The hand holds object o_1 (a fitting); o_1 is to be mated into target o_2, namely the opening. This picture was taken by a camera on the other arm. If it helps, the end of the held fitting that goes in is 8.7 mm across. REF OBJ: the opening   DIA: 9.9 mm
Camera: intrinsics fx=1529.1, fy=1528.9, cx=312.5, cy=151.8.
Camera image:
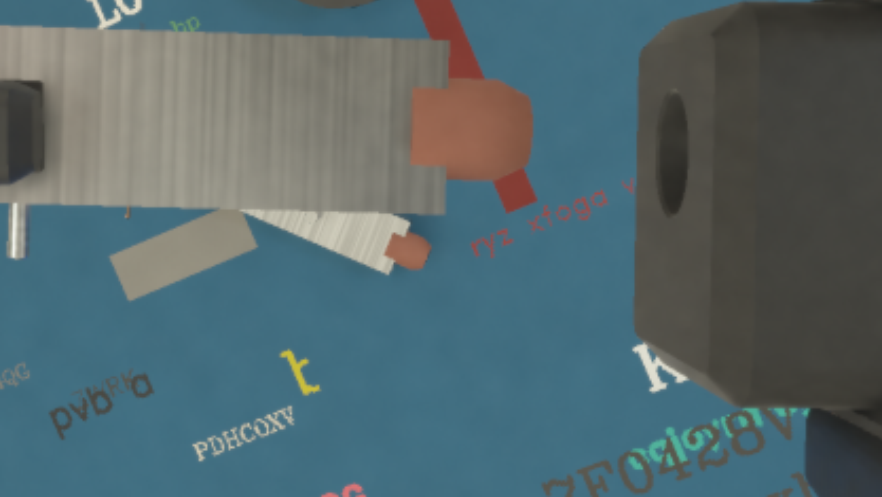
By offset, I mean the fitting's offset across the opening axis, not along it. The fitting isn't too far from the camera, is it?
Yes, it is.

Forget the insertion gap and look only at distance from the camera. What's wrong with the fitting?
Too far from the camera.

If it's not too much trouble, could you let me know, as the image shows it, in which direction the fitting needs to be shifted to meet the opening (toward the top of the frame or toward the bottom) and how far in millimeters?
Toward the bottom of the frame, 1.7 mm

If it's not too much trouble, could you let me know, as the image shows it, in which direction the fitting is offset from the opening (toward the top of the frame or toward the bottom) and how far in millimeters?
Toward the top of the frame, 1.7 mm
